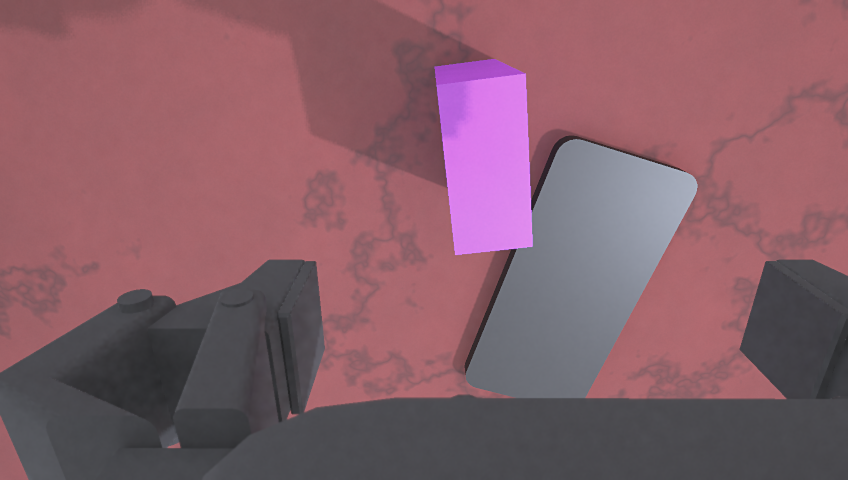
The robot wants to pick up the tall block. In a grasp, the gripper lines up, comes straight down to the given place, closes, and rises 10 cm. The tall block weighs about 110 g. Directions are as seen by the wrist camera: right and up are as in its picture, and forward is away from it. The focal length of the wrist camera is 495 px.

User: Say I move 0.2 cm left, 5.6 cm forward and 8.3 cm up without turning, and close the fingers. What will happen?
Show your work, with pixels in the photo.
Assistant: Open fingertips: [351, 9] and [620, 7]
Their height above the table: 6.6 cm
Way in: clear.
Between the pads: nothing. They close 0.8 cm to the side of it.
Answer: The fingers miss it, and close on air.

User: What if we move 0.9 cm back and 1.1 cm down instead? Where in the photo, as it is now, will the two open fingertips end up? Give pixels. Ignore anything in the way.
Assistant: [311, 377] and [782, 378]

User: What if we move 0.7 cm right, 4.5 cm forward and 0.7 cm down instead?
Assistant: [377, 309] and [669, 309]

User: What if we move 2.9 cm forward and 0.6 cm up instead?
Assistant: [345, 266] and [673, 266]

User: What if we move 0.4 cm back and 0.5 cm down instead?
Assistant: [317, 335] and [763, 336]

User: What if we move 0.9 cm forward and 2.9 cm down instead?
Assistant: [329, 439] and [722, 441]
